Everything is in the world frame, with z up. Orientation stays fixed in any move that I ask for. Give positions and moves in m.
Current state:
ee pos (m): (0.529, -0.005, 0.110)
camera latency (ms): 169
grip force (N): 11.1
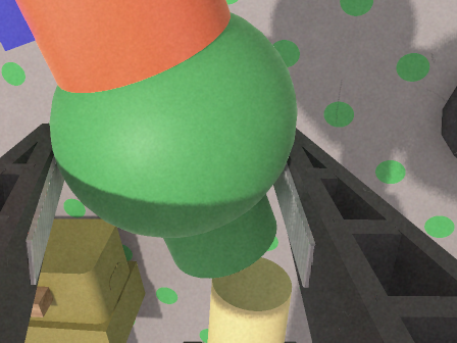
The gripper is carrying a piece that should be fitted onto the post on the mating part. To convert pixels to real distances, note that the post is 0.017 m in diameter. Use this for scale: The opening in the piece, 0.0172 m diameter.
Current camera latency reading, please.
169 ms
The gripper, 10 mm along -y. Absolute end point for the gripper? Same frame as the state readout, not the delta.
(0.529, -0.015, 0.110)
